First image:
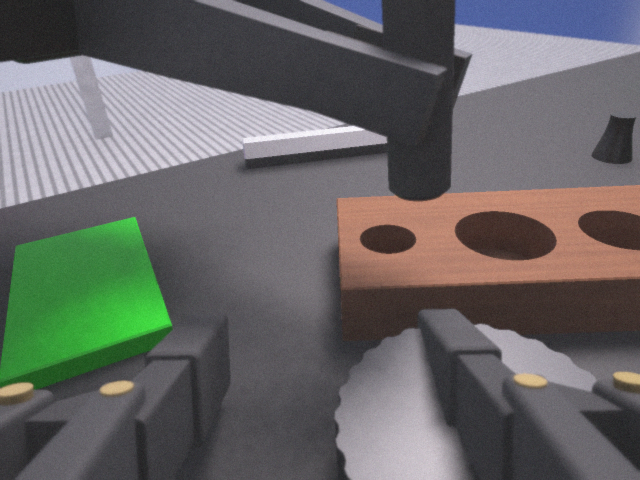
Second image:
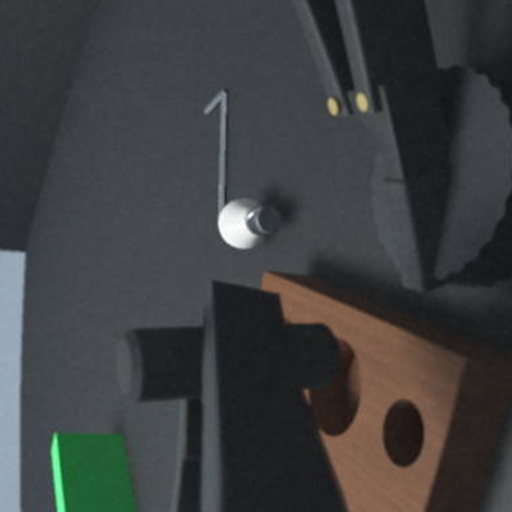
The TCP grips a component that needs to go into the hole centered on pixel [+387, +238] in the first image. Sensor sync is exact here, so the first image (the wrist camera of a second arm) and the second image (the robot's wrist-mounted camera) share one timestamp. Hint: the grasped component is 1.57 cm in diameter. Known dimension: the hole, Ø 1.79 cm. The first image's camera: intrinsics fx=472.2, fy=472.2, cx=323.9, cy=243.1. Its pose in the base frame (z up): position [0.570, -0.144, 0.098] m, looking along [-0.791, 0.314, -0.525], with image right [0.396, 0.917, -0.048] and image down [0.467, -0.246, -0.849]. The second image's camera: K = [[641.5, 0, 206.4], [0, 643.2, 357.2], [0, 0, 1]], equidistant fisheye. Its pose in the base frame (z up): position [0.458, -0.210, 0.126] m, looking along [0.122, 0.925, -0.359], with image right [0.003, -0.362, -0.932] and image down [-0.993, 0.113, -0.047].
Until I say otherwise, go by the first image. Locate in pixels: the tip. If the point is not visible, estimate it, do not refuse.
(419, 192)
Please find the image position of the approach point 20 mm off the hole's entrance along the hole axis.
(389, 180)
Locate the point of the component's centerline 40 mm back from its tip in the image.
(418, 21)
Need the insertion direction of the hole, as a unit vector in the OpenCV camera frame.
[0.05, 0.85, 0.53]
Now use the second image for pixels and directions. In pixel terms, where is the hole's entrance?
(402, 433)
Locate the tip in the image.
(326, 355)
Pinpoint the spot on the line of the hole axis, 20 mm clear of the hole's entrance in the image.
(339, 434)
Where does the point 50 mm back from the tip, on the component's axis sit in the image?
(123, 366)
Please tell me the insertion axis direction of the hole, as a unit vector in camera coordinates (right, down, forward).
[0.93, 0.05, 0.36]
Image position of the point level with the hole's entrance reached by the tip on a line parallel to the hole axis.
(406, 359)
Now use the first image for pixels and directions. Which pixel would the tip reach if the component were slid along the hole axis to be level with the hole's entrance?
(414, 270)
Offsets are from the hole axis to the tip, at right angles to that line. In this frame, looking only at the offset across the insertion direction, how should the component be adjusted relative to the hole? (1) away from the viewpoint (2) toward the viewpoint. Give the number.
1
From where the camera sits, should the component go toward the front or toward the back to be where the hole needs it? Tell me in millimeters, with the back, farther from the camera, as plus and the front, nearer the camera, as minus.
+17.3 mm
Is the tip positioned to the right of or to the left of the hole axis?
Right
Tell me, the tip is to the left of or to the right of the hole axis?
Right
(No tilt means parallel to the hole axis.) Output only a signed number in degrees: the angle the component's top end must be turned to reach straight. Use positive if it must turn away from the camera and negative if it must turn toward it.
-4
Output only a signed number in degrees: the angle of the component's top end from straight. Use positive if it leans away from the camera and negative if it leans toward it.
4
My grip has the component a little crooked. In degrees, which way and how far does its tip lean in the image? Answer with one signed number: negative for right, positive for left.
-4°
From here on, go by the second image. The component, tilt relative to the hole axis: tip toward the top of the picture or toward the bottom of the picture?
Up
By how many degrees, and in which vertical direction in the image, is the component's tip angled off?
6° up
